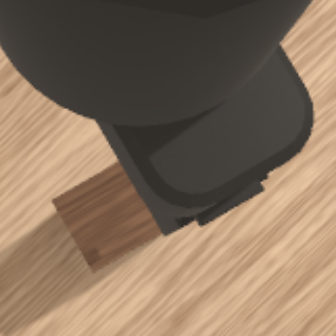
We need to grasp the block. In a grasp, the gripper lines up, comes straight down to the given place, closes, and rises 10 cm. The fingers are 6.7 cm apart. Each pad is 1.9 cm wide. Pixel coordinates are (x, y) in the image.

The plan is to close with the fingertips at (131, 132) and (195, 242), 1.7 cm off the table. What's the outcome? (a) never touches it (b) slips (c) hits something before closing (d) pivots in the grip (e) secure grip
e
